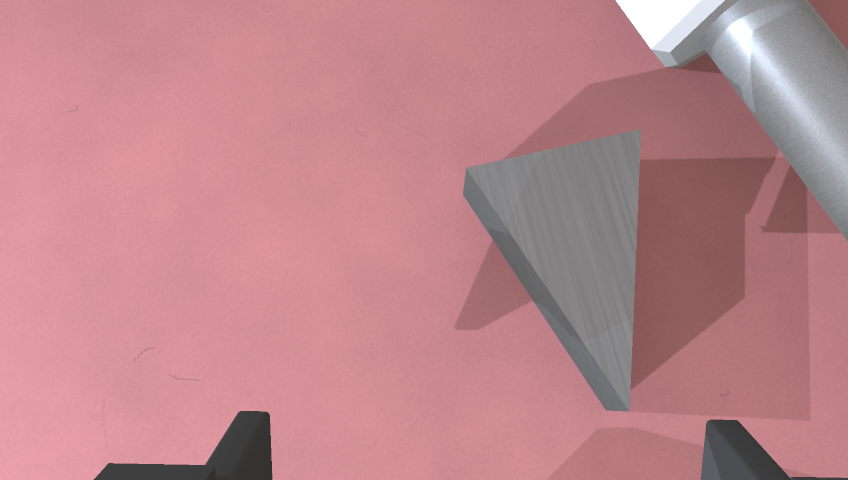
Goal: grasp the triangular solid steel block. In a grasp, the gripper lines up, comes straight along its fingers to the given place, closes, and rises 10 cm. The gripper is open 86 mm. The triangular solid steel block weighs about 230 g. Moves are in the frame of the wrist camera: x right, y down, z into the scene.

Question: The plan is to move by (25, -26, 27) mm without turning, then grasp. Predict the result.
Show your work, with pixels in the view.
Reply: Open fingertips: (401, 309) and (761, 314)
Their height above the table: 12 mm
Way in: clear.
The fingers overlap it by 16 mm from their tips.
Width at the pads: 21 mm
Once gripped, the pads press on it about 20° from head-on.
Weight: about 230 g
Center of mass: (569, 241)
The pads can hold that.
Answer: It's held firmly, and lifts cleanly.
